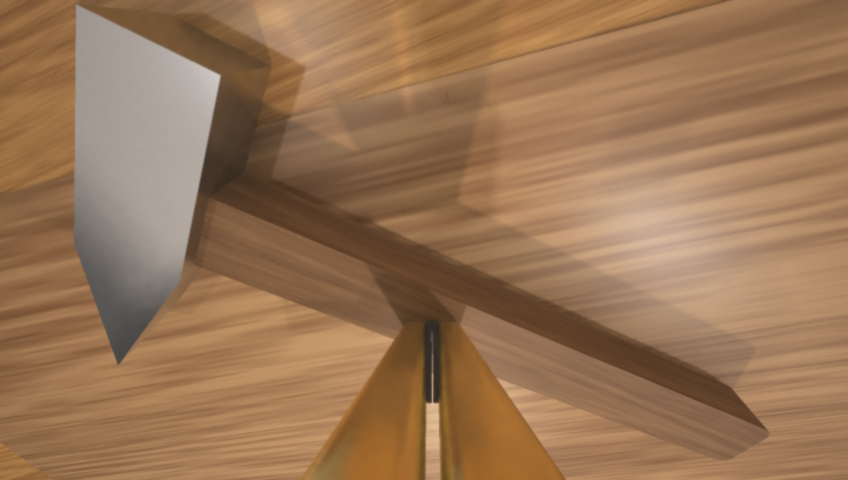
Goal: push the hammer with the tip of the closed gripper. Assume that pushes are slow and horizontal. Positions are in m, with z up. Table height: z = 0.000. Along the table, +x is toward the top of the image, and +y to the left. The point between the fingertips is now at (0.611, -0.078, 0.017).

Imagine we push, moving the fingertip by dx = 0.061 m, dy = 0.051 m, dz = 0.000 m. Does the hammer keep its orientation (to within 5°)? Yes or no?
No
